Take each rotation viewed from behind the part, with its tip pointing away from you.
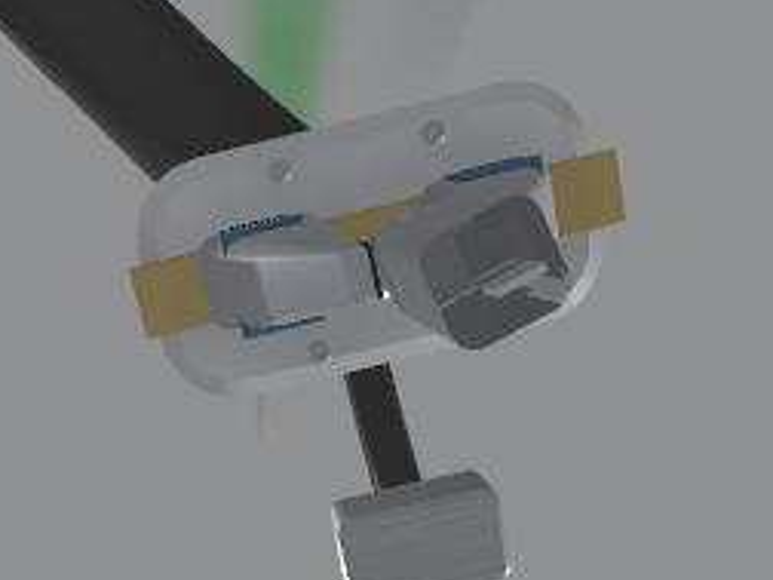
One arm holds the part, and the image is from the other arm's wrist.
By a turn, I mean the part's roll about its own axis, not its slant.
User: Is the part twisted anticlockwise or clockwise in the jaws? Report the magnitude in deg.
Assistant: Clockwise, 15°

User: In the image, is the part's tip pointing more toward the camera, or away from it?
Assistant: Toward

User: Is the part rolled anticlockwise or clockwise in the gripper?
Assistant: Clockwise
